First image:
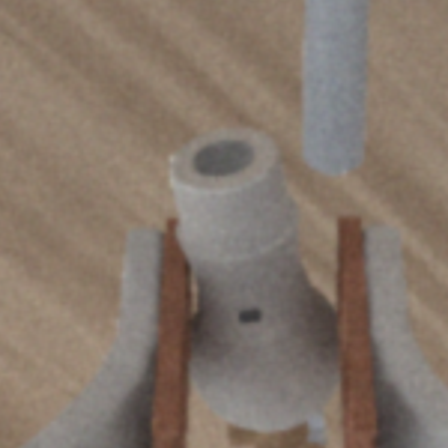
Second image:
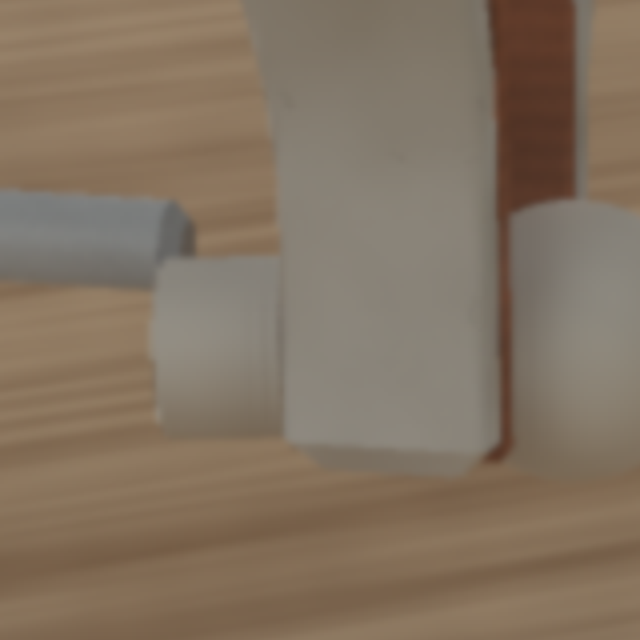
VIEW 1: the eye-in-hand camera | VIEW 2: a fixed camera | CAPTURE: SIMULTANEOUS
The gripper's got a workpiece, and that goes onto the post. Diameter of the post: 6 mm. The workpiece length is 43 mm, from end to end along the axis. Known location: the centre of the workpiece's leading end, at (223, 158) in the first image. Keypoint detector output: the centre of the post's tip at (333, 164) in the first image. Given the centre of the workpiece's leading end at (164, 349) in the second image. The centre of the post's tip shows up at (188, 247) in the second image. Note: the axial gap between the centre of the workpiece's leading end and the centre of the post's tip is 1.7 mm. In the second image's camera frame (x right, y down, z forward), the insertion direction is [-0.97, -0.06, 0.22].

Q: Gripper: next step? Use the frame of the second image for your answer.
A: Tilt the workpiece's tail end 5° toward the bottom of the picture and 8° toward the viewer, pivoting on its leading end. Move the workpiece 7 mm toward the top of the picture and 9 mm away from the viewer. Then push it straight on.
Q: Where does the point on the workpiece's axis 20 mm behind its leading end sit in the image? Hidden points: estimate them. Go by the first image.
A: (257, 309)
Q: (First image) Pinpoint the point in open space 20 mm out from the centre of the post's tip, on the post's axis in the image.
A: (330, 316)
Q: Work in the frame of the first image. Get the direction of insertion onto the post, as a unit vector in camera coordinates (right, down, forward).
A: [-0.02, -0.76, -0.64]
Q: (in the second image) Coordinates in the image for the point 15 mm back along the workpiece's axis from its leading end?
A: (401, 344)
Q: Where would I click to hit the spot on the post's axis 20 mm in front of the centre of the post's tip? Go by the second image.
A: (488, 266)
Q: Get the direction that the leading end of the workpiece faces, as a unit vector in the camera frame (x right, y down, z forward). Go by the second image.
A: [-1.00, 0.02, 0.08]
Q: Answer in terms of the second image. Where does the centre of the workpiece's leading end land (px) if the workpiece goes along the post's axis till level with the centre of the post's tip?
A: (138, 347)
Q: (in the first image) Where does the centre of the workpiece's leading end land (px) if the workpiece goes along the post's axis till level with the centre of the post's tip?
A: (223, 144)
